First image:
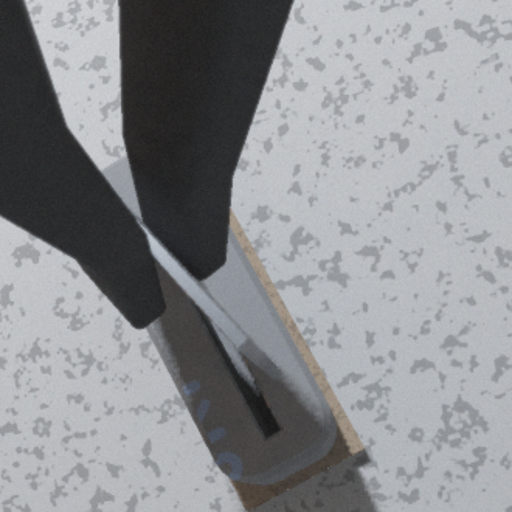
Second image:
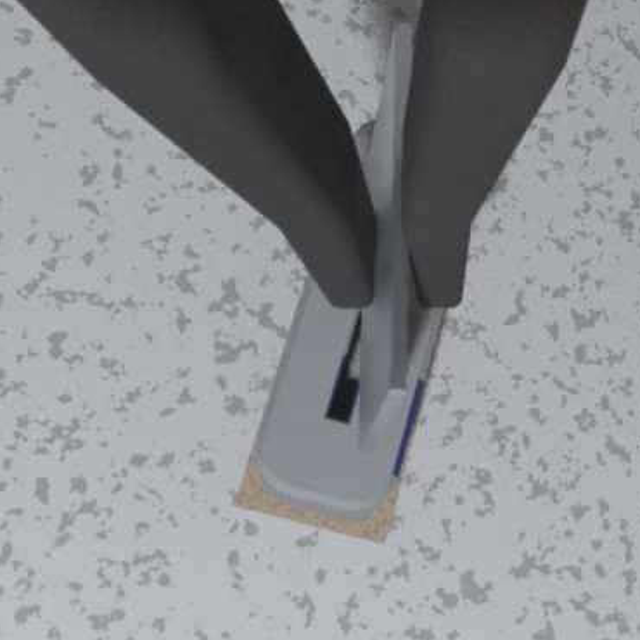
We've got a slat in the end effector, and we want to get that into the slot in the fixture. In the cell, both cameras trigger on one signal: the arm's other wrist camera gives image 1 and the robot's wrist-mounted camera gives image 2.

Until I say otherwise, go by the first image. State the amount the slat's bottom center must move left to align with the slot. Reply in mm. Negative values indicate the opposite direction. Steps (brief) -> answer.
Bottom at (191, 281), slot at (211, 318)
Gap along the axis ≈ 5.2 mm
Pushed straight in, it lands at (197, 288)
Its miss has a component of 13.8 px left
Scale that way ≈ 4.5 px/mm
Offset = 13.8 / 4.5 = 3.1 mm
Answer: -3.1
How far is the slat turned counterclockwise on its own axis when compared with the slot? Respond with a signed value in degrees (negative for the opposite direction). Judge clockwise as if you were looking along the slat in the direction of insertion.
+14
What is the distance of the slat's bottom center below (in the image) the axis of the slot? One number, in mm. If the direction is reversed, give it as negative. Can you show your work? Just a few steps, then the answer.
Bottom at (191, 281), slot at (211, 318)
Gap along the axis ≈ 5.2 mm
Pushed straight in, it lands at (197, 288)
Its miss has a component of 30.3 px up in the image
Scale that way ≈ 4.53 px/mm
Offset = 30.3 / 4.53 = 6.7 mm
Answer: -6.7
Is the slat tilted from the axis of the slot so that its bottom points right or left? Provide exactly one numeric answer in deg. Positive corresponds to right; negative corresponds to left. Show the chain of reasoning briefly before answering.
Bottom at (191, 281)
20 mm back along its center line: (162, 253)
If it were straight, that would be at (163, 248)
The difference has a component of 0.2 px left
At about 5.3 px/mm, that's 0.2 / 5.3 = 0.0 mm
Its upper end leans asin(0.0 / 20) = 0° that way
Answer: 0
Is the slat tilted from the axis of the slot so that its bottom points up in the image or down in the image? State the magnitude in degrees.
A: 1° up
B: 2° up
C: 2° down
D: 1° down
B
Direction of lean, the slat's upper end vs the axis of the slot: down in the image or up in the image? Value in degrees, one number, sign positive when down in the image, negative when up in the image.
+2
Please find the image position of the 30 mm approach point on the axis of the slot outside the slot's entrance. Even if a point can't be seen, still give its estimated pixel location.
(171, 275)
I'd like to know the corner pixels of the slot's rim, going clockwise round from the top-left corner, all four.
(146, 214), (160, 205), (280, 429), (265, 438)
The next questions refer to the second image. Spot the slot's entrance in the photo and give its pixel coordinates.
(377, 281)
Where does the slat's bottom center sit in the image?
(367, 305)
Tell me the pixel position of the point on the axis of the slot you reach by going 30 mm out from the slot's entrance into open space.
(395, 210)
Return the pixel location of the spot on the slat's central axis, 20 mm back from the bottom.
(382, 259)
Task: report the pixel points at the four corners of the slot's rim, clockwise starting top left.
(405, 152), (423, 159), (347, 421), (328, 416)
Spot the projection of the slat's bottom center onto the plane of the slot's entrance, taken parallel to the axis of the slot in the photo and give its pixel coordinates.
(365, 315)
